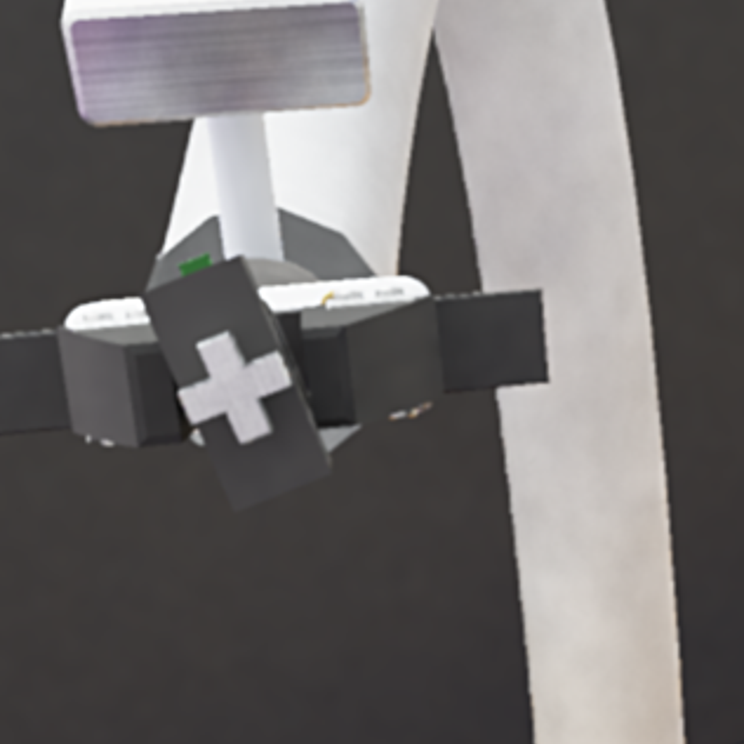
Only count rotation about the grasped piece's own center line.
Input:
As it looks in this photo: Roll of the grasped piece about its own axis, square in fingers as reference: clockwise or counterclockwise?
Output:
Counterclockwise
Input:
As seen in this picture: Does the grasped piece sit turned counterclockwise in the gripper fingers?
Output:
Yes
